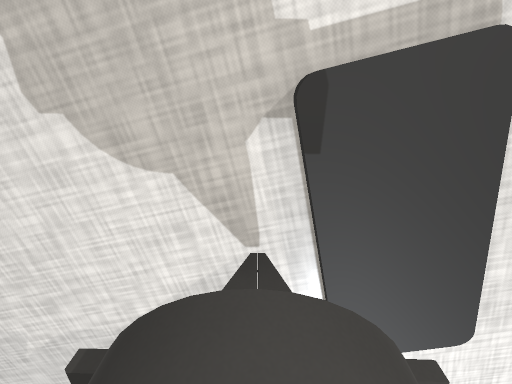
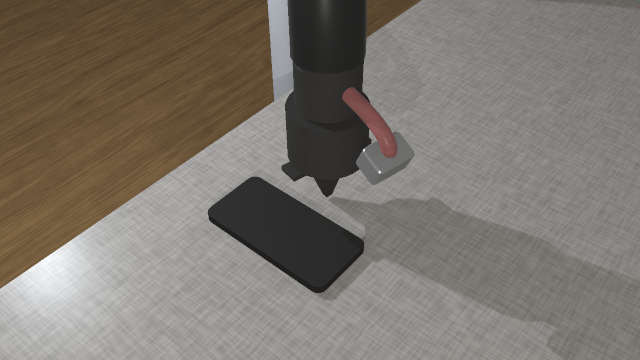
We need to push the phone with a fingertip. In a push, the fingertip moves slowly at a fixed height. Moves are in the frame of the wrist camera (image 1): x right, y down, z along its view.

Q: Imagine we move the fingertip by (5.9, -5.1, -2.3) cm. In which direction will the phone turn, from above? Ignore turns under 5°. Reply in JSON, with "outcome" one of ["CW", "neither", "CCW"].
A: {"outcome": "CW"}

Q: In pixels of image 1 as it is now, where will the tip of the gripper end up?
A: (414, 139)

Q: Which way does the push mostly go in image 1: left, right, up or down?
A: right
